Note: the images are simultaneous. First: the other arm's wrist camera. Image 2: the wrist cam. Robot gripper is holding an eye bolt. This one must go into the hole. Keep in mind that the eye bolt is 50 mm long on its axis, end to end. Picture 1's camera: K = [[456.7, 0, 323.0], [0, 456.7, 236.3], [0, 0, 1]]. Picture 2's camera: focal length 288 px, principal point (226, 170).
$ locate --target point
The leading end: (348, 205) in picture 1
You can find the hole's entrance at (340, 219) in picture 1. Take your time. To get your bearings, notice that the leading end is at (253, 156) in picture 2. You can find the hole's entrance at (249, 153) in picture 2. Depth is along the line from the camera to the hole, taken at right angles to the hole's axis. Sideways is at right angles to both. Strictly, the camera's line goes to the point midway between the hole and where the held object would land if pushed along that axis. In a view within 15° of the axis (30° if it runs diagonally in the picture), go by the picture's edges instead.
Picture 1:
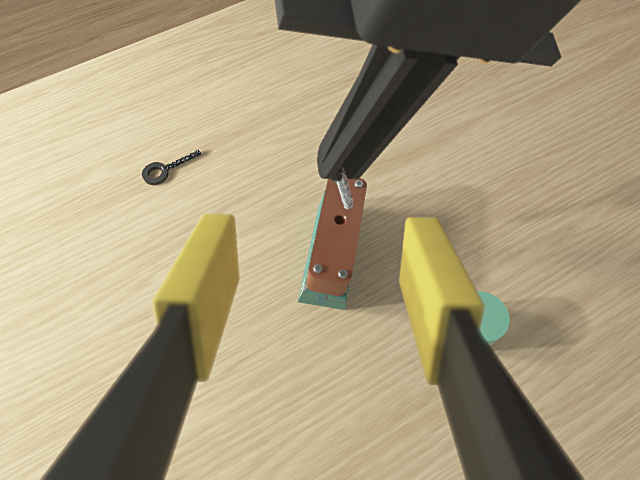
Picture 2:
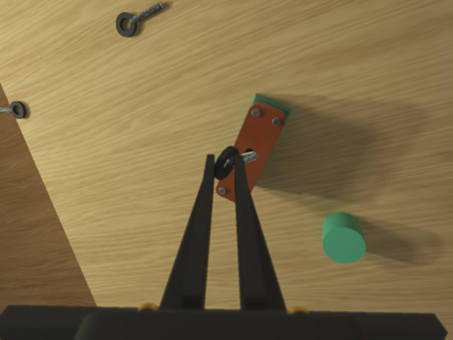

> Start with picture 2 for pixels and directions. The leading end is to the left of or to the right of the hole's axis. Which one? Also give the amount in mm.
3.0 mm right
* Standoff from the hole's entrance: 13.6 mm
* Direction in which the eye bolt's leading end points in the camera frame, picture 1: [0.20, 0.51, 0.83]
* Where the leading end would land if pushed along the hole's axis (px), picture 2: (255, 150)
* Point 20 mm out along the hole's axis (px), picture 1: (344, 203)
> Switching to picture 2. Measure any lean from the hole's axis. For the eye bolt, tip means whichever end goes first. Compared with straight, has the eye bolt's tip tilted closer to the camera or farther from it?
Farther from the camera.
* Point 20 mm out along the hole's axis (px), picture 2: (246, 161)
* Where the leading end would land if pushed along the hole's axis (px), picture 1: (345, 215)
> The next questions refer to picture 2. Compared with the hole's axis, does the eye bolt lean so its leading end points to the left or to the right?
Right
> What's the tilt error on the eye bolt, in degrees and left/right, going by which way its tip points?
18° right
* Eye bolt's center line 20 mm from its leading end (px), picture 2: (241, 159)
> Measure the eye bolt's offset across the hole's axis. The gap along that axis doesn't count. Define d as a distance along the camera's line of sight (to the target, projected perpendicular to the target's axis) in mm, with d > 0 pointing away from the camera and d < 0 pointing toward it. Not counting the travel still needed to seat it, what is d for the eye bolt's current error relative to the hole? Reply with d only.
-3.4
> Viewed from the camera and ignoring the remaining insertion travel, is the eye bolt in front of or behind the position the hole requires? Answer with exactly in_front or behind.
in_front
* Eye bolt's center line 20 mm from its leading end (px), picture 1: (343, 184)
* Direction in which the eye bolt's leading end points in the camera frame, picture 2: [0.45, -0.14, 0.88]
